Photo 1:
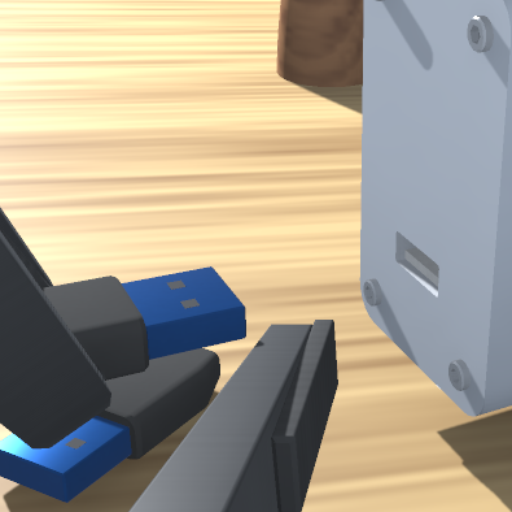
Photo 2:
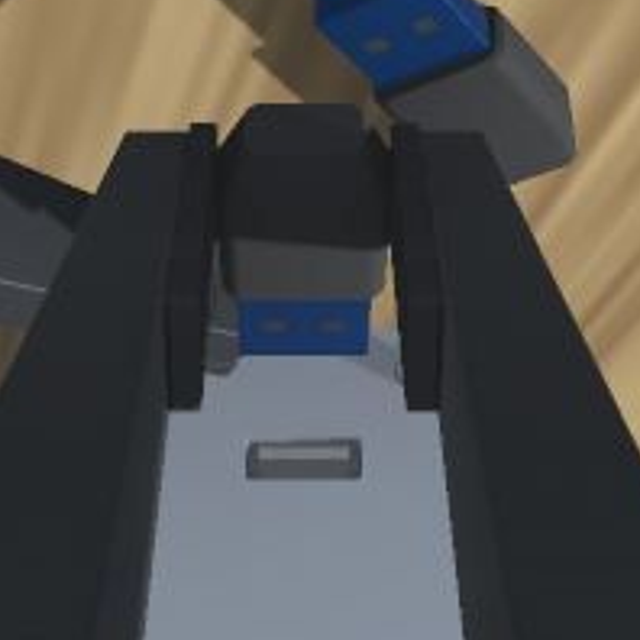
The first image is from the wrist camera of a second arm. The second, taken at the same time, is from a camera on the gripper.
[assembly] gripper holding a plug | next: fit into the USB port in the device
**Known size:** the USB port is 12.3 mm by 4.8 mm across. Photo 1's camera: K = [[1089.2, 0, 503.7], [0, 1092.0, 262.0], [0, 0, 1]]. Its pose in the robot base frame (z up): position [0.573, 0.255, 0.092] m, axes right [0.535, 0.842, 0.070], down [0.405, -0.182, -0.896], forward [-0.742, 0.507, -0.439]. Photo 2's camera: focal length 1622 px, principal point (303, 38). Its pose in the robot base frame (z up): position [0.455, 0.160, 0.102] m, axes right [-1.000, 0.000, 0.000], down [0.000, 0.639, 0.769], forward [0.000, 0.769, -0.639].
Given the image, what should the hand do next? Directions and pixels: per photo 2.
It's lined up and straight, so guide it straight in.
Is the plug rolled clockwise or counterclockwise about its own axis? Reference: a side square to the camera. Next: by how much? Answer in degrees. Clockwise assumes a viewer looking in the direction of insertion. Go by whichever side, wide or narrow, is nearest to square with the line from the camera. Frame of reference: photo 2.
0°
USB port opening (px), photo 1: (416, 263)
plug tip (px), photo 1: (229, 301)
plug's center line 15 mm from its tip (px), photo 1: (105, 326)
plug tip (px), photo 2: (303, 335)
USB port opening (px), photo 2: (303, 458)
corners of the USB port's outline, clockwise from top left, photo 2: (246, 437), (361, 437), (362, 479), (245, 479)
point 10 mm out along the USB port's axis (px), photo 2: (303, 414)
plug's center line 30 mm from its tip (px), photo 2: (303, 147)
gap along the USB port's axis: 26.4 mm
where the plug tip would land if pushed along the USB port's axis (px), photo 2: (303, 459)
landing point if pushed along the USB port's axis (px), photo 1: (416, 262)
